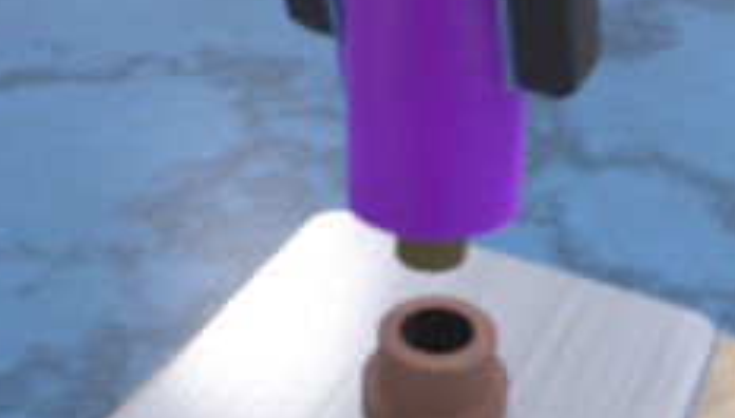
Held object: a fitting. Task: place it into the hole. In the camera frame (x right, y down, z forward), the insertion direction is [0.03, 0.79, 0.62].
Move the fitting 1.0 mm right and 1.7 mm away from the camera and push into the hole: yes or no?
No. Swing the fitting's rear end 8° toward the camera, pivoting on its lower end. Then make that move, and slide it straight in.

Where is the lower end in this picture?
[430, 256]

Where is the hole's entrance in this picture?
[437, 330]

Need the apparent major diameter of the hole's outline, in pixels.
77 px

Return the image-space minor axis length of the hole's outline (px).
49 px

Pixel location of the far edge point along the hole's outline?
[437, 306]

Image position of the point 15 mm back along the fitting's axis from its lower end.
[434, 129]

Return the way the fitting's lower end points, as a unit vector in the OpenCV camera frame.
[0.01, 0.86, 0.50]

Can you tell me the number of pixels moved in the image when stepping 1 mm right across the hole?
8.4

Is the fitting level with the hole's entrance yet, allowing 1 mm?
No

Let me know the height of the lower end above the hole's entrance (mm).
11.9 mm

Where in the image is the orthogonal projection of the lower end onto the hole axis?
[440, 248]
